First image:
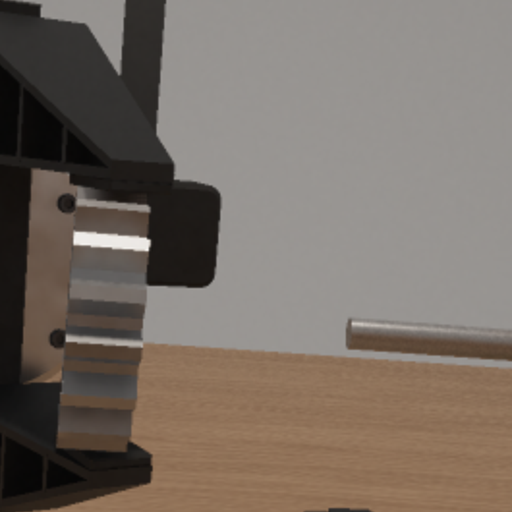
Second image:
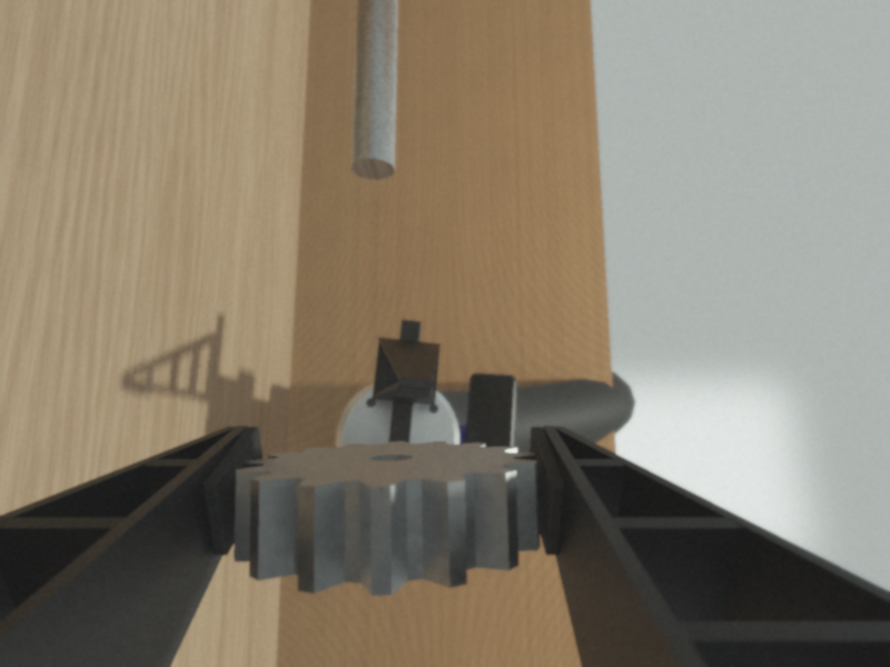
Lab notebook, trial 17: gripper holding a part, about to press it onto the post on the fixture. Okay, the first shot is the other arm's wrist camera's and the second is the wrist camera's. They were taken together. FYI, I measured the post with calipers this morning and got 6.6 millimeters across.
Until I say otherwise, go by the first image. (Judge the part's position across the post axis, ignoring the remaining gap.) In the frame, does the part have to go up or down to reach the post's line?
It has to go up in the frame.
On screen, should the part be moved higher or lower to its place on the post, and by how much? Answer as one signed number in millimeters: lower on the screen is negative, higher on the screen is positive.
+1 mm
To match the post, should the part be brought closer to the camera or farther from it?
Farther
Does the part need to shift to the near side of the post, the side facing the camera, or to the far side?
far
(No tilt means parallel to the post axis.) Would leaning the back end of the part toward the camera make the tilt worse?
Yes
